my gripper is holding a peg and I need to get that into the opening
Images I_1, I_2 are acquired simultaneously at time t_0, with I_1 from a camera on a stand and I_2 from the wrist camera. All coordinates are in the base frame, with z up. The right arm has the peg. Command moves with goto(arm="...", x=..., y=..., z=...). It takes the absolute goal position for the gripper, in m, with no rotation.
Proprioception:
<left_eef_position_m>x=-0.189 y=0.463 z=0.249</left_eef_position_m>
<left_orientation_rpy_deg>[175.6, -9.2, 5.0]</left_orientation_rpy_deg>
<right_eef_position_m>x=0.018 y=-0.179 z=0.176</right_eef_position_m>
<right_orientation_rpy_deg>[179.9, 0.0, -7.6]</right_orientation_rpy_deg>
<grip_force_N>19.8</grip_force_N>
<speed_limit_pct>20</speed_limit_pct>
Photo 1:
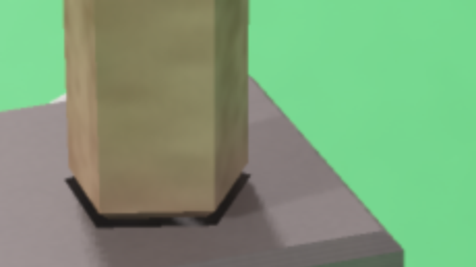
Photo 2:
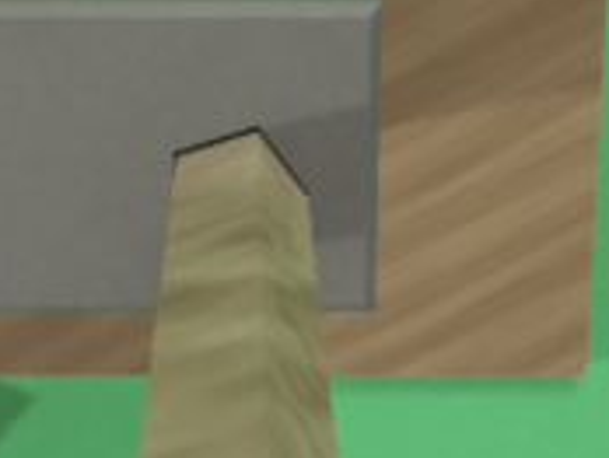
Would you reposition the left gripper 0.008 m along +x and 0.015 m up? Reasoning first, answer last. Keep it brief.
Now at x=-0.189 y=0.463 z=0.249
Move by x=0.008 y=0.000 z=0.015
x: -0.189 + 0.008 = -0.181
y: 0.463 + 0.000 = 0.463
z: 0.249 + 0.015 = 0.264
=> goto(arm="left", x=-0.181, y=0.463, z=0.264)
